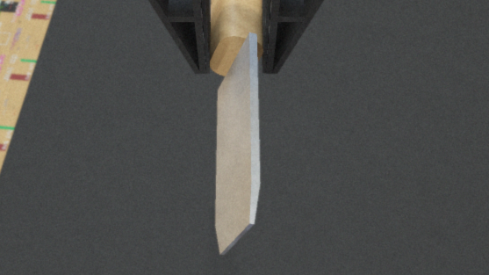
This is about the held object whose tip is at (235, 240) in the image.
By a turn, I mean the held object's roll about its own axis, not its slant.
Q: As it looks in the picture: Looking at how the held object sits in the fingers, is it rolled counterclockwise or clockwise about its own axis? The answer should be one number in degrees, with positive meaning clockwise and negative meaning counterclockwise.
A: 20

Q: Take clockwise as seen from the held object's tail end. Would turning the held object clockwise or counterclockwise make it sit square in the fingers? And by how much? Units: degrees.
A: Clockwise, 20 deg
